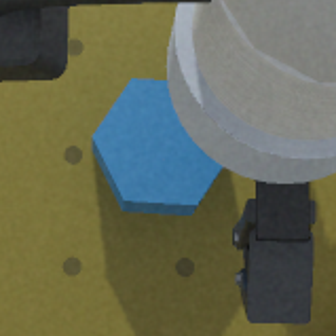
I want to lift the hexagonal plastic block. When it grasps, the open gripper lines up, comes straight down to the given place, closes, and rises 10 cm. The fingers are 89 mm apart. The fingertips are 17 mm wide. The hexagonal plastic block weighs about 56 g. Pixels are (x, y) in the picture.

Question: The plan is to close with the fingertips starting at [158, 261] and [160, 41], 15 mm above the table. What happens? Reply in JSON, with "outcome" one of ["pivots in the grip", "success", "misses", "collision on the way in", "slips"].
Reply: {"outcome": "success"}
